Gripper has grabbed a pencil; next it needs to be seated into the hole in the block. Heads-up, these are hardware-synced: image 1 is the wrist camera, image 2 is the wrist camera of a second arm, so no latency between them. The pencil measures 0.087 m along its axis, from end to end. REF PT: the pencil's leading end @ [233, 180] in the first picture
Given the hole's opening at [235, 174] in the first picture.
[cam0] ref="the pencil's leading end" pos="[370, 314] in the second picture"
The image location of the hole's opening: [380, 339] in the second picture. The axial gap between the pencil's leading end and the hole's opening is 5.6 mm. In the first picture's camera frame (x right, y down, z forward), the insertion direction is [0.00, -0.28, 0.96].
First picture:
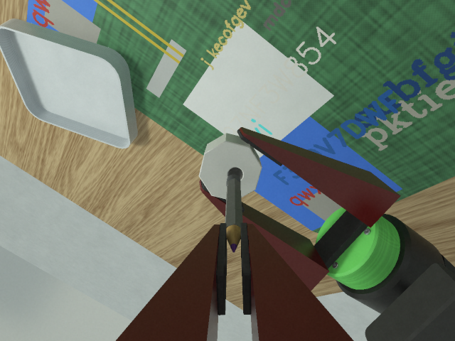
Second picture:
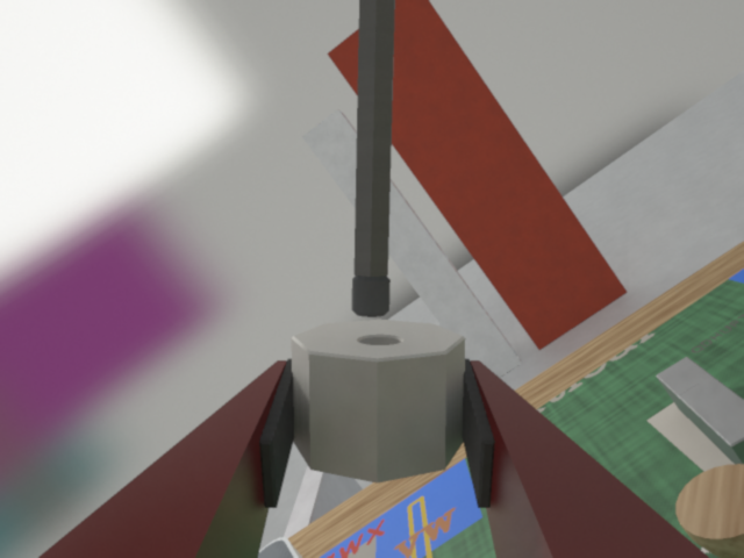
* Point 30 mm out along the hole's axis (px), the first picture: [235, 192]
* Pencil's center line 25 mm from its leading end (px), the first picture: [233, 194]
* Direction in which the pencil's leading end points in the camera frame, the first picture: [0.00, -0.26, 0.97]
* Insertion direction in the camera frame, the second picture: [0.00, 0.99, 0.12]
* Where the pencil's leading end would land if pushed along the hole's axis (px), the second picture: [370, 339]
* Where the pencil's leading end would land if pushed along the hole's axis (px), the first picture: [233, 177]

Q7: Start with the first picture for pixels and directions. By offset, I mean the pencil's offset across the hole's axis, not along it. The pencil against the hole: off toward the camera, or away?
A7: away

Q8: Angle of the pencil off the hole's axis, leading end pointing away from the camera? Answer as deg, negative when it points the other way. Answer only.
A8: 2

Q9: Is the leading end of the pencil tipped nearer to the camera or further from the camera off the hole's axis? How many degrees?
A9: 2° further

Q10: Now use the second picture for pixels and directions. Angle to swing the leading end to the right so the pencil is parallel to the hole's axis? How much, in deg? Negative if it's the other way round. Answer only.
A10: 1
